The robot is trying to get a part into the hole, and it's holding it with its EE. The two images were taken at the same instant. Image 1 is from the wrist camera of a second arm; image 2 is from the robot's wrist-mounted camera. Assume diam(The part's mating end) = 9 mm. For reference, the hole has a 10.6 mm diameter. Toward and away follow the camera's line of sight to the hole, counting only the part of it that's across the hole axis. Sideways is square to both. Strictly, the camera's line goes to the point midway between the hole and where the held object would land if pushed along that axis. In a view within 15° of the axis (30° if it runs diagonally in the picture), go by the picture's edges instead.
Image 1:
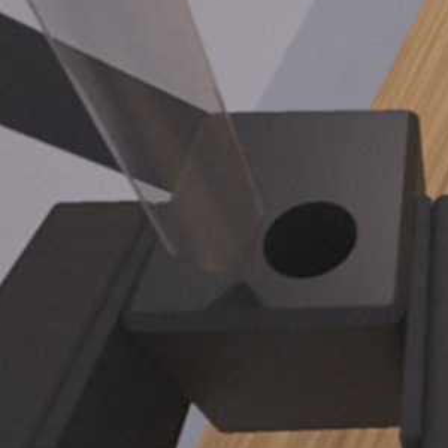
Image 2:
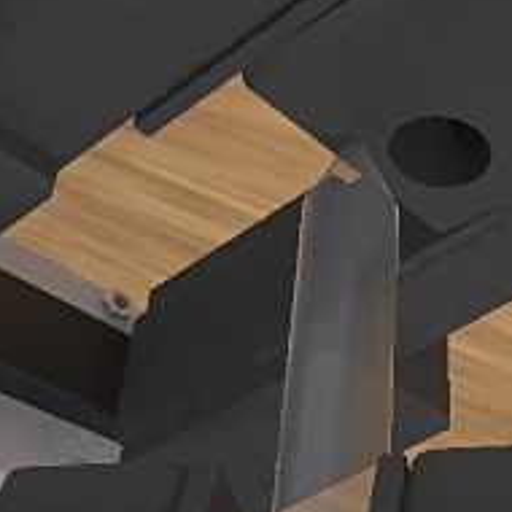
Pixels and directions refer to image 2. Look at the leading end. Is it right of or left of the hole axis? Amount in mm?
left, 8 mm

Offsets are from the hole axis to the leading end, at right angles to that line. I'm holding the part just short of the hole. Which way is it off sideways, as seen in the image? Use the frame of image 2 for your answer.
Left.

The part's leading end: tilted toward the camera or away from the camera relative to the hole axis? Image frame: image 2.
away

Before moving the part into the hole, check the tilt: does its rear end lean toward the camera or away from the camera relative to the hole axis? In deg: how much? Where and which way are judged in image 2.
toward, 2°

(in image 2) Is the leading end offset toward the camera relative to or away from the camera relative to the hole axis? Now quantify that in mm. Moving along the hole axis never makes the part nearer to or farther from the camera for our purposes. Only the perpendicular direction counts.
toward, 1 mm

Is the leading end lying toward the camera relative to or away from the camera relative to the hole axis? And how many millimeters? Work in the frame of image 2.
toward, 1 mm
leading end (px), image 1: (236, 272)
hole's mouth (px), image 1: (310, 237)
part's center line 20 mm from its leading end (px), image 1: (173, 133)
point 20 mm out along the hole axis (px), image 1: (267, 110)
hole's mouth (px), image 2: (440, 153)
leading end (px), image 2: (355, 150)
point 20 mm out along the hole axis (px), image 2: (430, 310)
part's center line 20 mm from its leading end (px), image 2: (344, 310)
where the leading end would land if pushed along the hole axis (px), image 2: (357, 138)
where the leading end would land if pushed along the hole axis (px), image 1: (241, 281)

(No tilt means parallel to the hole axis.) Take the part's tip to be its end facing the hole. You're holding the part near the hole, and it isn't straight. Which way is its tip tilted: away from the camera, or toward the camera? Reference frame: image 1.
toward

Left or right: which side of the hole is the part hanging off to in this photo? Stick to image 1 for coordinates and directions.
left

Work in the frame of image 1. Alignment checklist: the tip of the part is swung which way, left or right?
left

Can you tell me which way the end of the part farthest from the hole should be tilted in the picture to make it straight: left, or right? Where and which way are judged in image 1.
Left
